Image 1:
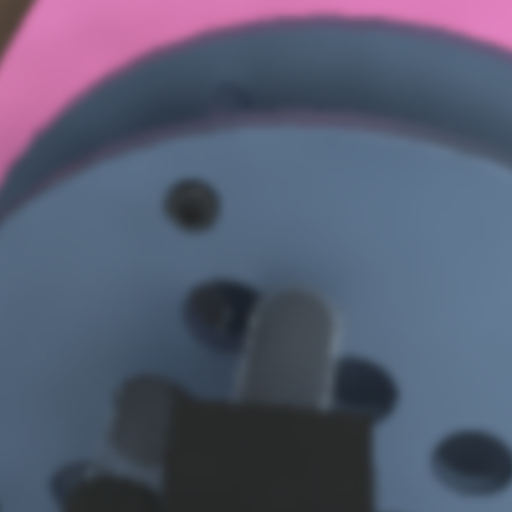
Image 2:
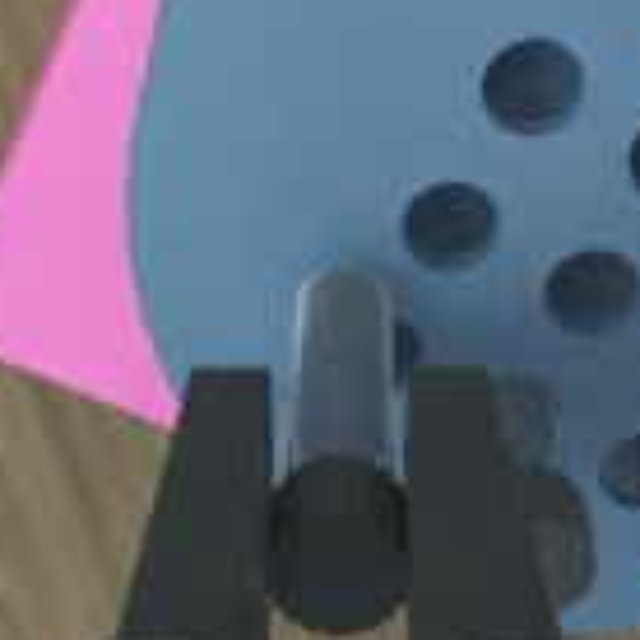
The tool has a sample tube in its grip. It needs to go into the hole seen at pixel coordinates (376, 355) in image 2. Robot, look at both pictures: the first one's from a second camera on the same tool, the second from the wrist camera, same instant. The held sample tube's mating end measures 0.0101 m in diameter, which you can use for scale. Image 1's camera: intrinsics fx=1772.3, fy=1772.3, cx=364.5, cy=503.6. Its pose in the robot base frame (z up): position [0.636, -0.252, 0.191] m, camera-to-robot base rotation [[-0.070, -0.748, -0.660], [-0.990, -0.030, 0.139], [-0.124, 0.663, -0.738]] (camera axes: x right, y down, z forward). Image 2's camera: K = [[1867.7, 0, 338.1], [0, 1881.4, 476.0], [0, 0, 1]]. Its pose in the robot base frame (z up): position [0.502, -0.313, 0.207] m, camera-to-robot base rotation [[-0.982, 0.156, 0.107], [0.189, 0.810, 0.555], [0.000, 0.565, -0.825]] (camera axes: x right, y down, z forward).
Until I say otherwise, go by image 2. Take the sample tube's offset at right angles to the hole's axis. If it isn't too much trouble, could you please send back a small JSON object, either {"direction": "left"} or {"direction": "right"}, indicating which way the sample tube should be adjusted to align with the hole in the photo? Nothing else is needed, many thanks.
{"direction": "right"}
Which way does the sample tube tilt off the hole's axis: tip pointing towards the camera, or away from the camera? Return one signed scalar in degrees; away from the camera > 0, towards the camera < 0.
2
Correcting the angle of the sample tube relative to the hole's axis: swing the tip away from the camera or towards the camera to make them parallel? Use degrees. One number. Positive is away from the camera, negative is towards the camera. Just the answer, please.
-2
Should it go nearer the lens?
No
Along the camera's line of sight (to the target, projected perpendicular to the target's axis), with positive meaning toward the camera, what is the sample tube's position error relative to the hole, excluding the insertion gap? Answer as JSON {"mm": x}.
{"mm": 8.3}
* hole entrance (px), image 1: (227, 317)
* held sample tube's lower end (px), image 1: (298, 314)
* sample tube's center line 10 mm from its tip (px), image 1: (287, 367)
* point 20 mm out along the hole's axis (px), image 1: (193, 426)
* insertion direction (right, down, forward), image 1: [0.12, -0.66, 0.74]
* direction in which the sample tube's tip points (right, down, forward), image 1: [0.09, -0.66, 0.75]
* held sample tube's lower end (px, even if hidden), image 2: (344, 298)
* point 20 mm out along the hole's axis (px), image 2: (379, 456)
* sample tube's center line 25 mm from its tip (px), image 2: (341, 417)
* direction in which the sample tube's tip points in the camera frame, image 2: [0.01, -0.54, 0.84]
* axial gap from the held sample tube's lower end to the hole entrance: 2.0 mm
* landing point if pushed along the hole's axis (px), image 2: (344, 289)
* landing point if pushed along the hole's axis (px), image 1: (301, 304)
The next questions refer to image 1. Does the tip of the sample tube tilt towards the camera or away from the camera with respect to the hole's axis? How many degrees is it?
1 deg away
